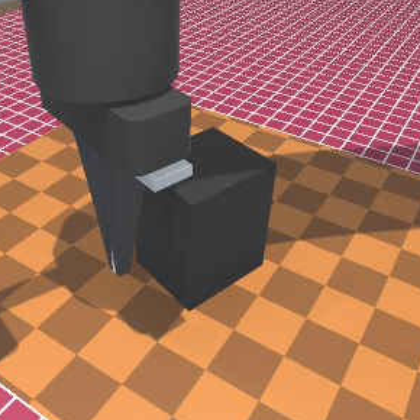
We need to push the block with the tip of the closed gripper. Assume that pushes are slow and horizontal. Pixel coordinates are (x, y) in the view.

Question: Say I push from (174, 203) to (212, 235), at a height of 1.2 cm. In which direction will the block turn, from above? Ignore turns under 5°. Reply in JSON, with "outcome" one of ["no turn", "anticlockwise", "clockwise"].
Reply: {"outcome": "clockwise"}
